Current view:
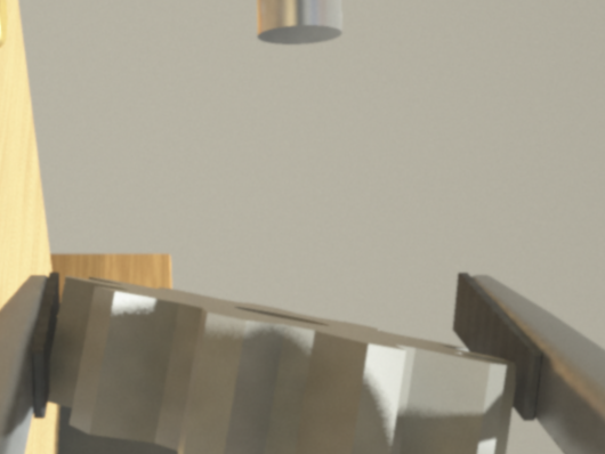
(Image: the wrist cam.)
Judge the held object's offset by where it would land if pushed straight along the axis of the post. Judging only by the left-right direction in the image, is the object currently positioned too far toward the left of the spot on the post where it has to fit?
Yes
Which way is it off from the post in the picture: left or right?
Left
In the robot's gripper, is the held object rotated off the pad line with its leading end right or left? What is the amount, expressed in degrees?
right, 10°
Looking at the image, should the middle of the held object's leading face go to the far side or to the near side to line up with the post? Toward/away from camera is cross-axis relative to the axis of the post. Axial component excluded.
near side
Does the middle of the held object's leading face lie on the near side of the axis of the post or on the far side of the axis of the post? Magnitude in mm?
far side, 3.9 mm
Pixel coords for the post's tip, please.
(299, 35)
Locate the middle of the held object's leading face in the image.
(281, 315)
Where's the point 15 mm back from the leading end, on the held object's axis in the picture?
(262, 429)
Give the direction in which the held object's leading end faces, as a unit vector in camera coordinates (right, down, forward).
[0.18, -0.98, 0.09]
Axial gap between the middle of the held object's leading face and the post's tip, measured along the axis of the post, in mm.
36.9 mm
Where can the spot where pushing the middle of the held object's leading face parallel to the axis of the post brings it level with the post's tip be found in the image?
(276, 42)
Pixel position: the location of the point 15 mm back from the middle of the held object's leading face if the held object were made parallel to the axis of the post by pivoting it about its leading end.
(283, 431)
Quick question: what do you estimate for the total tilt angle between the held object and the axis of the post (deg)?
10°
